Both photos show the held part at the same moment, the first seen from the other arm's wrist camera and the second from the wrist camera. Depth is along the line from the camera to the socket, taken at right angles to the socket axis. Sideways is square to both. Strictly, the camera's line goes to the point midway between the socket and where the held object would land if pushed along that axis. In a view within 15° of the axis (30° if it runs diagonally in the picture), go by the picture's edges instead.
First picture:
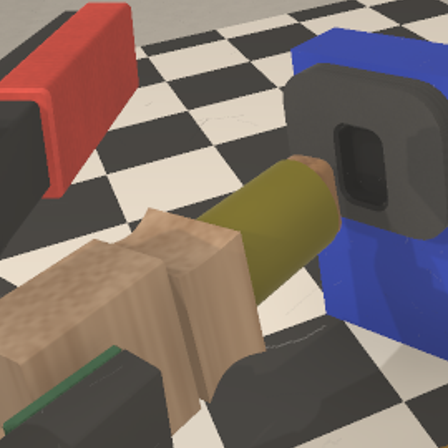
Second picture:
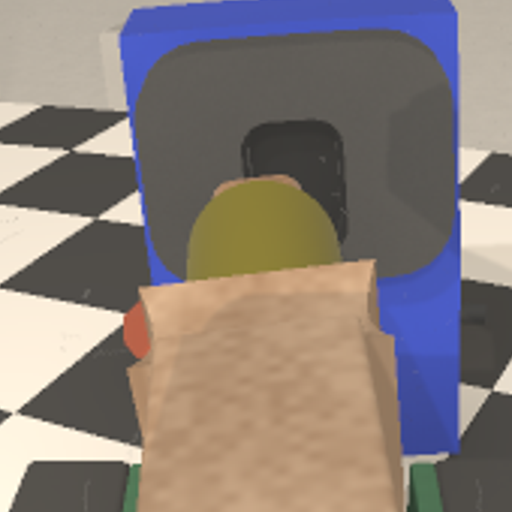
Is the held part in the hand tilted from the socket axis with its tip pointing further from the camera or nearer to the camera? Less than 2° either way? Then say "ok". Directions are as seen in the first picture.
ok

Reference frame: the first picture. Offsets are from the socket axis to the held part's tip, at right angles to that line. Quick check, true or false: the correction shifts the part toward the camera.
True

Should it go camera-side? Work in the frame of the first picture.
Yes.

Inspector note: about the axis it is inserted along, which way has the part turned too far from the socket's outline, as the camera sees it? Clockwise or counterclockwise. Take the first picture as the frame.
counterclockwise

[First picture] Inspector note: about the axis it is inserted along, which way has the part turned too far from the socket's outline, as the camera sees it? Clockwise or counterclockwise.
counterclockwise

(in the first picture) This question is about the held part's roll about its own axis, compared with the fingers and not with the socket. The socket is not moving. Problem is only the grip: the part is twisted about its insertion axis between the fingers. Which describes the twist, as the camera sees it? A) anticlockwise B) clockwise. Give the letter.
A

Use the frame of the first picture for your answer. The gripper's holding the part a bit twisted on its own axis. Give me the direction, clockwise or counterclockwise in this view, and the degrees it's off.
Counterclockwise, 6.4°

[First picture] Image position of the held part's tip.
(317, 192)

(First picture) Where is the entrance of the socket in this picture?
(360, 167)

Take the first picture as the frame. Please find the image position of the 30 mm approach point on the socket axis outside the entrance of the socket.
(284, 221)

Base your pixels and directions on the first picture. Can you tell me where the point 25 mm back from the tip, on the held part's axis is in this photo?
(252, 242)

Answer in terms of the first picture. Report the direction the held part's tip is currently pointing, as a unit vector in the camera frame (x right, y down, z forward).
[0.55, -0.36, 0.75]

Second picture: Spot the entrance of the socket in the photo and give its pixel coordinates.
(295, 190)

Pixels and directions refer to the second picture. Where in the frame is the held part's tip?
(262, 238)

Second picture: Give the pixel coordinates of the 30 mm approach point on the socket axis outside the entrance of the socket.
(297, 272)

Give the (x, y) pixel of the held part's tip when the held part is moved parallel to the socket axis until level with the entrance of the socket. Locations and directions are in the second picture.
(264, 208)

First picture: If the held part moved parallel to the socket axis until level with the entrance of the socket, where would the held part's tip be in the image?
(345, 172)

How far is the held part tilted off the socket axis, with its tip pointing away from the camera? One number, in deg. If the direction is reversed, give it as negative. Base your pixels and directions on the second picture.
-0.9
